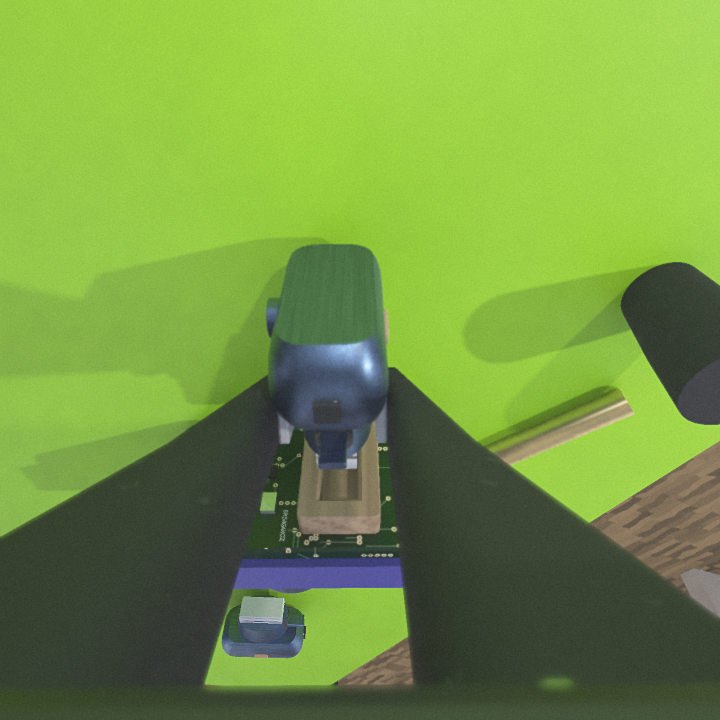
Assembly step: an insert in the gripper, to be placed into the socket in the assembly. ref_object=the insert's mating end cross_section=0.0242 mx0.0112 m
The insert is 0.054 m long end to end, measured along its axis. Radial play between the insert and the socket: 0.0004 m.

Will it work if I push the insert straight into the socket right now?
Yes. It's lined up and straight, so push it straight in.
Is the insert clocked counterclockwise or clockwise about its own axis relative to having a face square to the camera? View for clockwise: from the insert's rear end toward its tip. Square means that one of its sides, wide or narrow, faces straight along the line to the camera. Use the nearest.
Clockwise
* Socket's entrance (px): (340, 463)
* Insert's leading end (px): (338, 436)
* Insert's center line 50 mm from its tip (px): (330, 300)
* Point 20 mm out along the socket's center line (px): (337, 423)
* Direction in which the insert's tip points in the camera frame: [0.01, 0.74, 0.67]
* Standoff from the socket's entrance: 14 mm
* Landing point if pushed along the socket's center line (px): (340, 463)
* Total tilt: 0.0 deg
